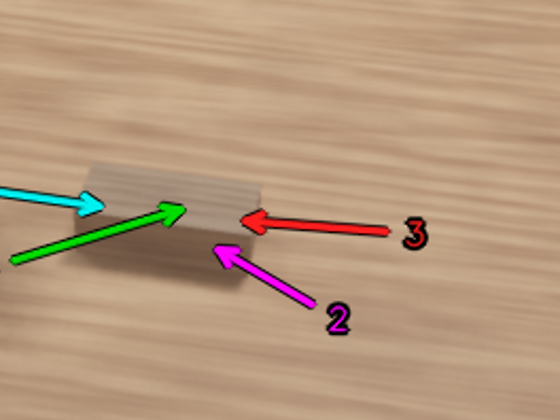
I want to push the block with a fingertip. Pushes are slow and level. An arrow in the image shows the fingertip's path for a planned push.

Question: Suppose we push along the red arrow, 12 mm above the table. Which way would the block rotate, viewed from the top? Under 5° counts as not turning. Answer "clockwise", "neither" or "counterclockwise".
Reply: neither

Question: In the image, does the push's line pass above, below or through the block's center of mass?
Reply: Through it
